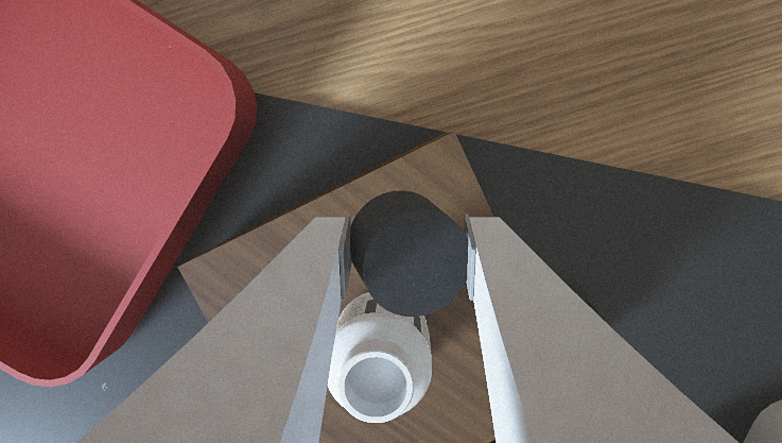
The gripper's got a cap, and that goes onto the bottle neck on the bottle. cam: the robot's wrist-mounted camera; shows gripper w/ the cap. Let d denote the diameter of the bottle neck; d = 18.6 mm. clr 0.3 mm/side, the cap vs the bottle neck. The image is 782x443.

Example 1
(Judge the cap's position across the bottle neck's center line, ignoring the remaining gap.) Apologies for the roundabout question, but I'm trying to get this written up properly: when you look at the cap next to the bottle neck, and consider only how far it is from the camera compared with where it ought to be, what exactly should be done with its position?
Move it farther from the camera

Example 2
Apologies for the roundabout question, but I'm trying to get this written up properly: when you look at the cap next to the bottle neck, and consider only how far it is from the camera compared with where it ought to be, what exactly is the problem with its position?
It's too close to the camera

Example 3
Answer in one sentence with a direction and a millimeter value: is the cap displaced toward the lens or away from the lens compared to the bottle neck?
It is displaced 37.8 mm toward the lens.

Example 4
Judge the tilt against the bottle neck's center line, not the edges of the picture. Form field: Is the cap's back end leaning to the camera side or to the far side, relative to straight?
The back end leans 7° to the far side.

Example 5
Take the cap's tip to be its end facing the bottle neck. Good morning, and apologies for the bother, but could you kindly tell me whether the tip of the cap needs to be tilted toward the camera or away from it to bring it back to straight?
Away

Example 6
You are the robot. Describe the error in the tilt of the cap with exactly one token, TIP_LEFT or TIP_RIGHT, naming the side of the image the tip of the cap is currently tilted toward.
TIP_LEFT

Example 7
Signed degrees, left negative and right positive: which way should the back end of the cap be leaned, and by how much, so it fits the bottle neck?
-16°

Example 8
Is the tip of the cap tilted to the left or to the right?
The tip is tilted to the left.

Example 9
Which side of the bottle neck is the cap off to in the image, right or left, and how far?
Right, 0.9 mm

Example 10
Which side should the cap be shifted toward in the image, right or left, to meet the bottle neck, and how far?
Left, 0.9 mm

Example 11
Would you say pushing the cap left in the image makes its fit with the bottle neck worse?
No
